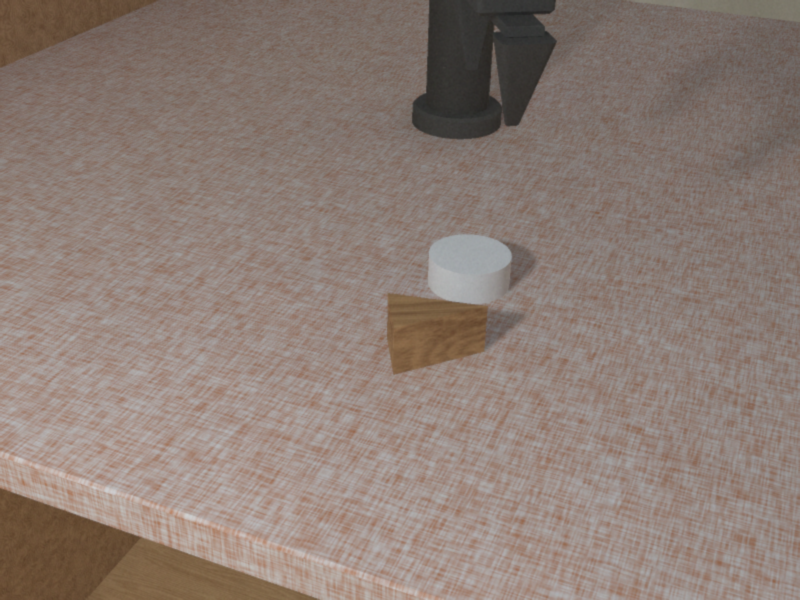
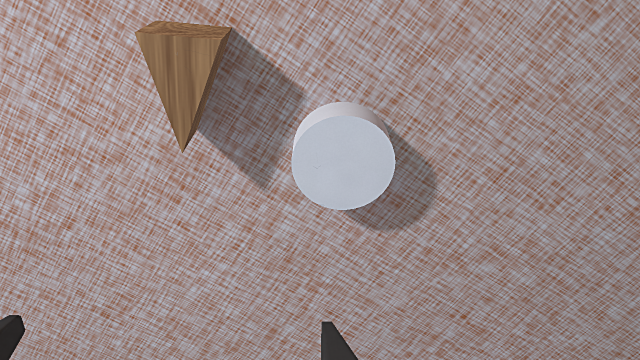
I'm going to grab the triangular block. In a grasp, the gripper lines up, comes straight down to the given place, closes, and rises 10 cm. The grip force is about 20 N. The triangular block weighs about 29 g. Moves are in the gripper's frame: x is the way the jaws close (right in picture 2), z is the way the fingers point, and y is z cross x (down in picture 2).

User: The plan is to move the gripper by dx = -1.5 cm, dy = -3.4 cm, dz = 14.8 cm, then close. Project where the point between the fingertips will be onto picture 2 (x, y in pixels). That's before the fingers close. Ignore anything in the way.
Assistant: (209, 86)

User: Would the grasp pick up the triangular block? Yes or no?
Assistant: Yes

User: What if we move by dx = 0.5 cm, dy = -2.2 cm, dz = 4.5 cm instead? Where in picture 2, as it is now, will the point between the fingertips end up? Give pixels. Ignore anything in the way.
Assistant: (211, 195)

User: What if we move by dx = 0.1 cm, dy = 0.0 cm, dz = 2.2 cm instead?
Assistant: (191, 281)

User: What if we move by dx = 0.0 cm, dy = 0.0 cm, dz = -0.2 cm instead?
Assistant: (171, 329)

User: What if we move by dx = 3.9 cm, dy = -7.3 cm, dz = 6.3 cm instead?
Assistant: (304, 49)

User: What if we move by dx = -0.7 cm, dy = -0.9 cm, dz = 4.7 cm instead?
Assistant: (185, 221)

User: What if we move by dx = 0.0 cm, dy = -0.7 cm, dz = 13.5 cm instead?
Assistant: (236, 140)

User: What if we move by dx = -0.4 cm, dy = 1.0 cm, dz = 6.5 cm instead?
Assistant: (206, 237)

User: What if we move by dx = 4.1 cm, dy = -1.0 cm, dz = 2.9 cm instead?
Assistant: (306, 248)
